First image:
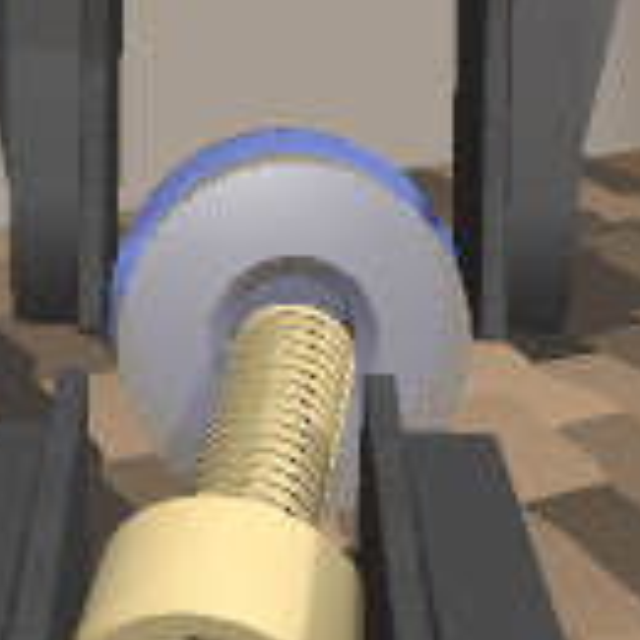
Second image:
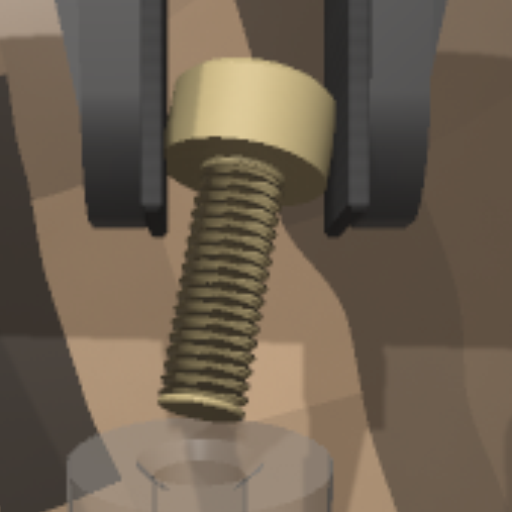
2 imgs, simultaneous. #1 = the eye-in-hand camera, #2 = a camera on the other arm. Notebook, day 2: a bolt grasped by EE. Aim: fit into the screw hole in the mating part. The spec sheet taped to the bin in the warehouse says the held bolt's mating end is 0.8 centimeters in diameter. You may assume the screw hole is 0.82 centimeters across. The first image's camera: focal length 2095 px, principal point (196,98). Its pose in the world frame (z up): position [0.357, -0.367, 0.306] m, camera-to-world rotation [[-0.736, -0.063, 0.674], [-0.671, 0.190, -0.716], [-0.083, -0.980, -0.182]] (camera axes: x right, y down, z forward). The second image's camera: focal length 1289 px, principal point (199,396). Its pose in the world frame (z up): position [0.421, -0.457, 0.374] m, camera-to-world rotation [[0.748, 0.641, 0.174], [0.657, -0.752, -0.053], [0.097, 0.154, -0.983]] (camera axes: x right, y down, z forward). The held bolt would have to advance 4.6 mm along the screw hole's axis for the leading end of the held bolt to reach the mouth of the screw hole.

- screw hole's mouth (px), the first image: (294,340)
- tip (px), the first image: (295,350)
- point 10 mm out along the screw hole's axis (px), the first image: (299,363)
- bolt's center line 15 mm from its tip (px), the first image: (255,511)
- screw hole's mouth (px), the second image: (199,461)
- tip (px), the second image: (200,412)
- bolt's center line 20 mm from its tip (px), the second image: (238,196)
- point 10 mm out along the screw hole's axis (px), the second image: (199,351)
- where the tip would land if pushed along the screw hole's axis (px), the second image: (200,461)
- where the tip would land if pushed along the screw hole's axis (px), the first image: (293,340)
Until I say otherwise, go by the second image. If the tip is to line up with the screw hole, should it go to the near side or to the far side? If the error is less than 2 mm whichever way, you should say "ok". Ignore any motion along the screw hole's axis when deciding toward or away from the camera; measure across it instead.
ok
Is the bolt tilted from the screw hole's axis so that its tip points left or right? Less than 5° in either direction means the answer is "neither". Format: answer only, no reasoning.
left
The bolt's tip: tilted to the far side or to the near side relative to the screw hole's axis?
near side
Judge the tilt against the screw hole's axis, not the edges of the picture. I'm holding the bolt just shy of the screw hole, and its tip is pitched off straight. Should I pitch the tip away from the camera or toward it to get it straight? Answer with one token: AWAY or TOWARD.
AWAY
